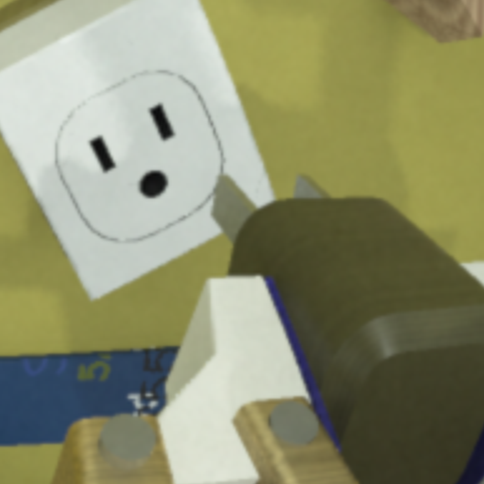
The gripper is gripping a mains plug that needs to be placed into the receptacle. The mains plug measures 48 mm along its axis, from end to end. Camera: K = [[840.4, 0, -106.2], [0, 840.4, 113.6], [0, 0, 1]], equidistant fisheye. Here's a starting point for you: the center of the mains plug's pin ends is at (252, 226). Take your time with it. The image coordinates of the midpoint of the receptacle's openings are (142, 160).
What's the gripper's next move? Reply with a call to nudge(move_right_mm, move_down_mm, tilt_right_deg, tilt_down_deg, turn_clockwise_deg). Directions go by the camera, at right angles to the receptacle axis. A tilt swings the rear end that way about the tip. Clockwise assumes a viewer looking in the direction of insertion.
nudge(-3.4, 7.7, 2, 2, -30)

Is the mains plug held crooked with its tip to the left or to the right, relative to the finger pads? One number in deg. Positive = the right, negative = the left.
0
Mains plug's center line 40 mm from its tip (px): (383, 389)
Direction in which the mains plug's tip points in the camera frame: [0.00, -0.32, 0.95]
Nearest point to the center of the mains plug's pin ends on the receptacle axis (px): (222, 273)
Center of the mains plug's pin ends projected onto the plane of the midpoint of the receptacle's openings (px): (163, 121)
